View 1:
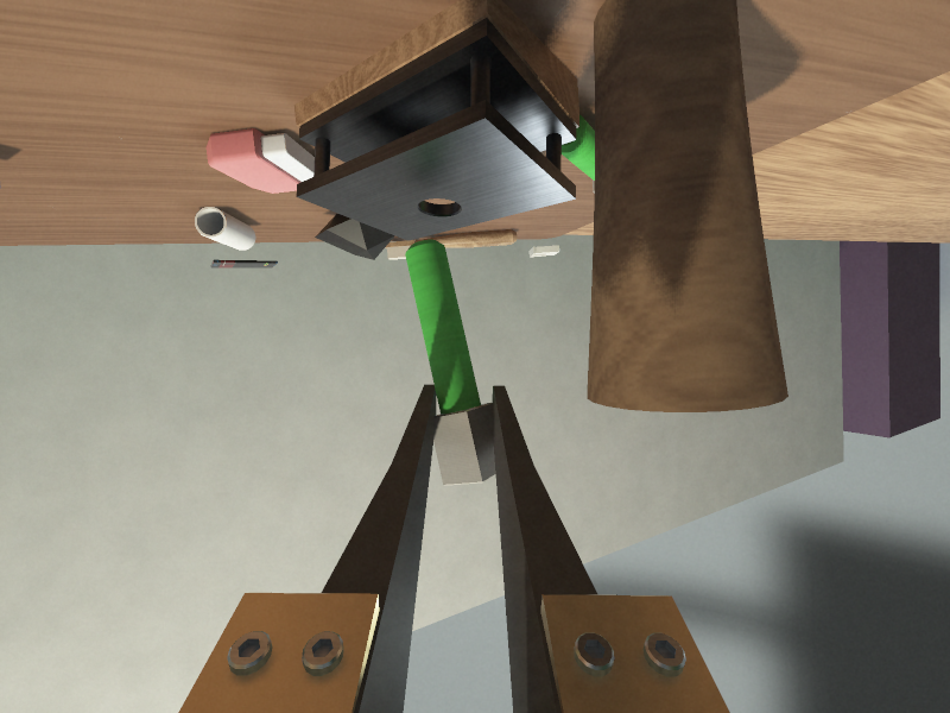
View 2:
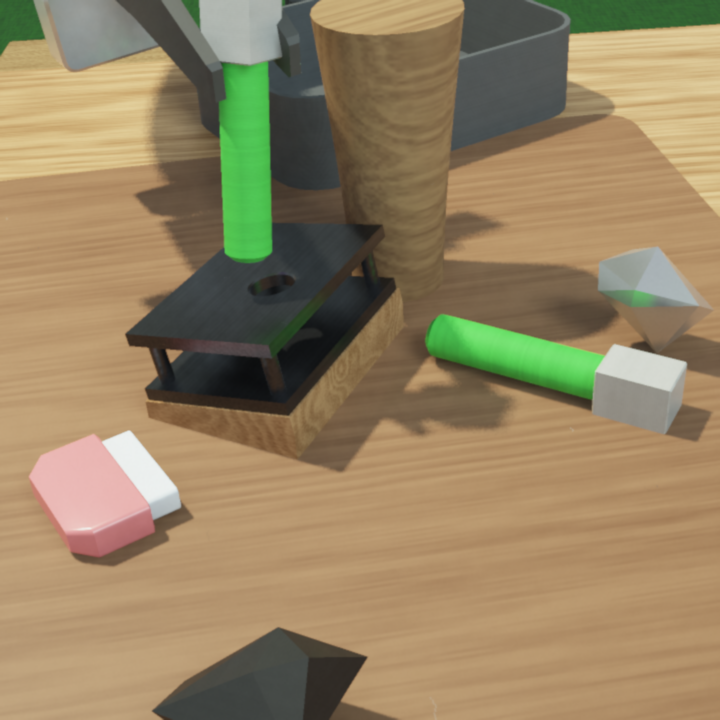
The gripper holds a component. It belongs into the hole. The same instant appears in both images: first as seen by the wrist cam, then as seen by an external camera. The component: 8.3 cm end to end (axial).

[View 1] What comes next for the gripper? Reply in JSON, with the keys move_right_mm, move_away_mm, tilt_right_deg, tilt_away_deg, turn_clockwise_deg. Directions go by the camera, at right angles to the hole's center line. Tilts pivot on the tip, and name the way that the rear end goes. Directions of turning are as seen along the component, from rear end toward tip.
{"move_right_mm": 5.2, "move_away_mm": -3.0, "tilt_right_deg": -14, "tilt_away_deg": 1, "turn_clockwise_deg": 0}
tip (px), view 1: (423, 245)
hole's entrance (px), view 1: (439, 208)
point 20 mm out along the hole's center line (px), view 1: (438, 264)
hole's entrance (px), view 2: (271, 284)
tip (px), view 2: (248, 257)
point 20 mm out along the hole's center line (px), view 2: (255, 226)
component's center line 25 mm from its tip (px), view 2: (246, 177)
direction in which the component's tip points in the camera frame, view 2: [-0.01, 0.91, 0.41]
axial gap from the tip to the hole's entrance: 12.6 mm
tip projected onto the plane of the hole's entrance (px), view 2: (258, 293)
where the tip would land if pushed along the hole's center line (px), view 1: (424, 210)
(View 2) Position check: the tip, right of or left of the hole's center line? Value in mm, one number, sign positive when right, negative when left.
-4.6
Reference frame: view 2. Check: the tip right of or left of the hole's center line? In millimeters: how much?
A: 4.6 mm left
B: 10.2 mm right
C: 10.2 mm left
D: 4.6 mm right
A
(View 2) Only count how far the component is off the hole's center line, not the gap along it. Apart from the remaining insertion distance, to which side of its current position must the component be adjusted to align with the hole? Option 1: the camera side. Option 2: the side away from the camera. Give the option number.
2
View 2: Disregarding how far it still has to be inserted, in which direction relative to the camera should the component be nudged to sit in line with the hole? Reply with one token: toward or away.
away
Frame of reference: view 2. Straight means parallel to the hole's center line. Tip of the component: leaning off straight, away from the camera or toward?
Toward
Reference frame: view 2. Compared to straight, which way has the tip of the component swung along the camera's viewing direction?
Toward the camera
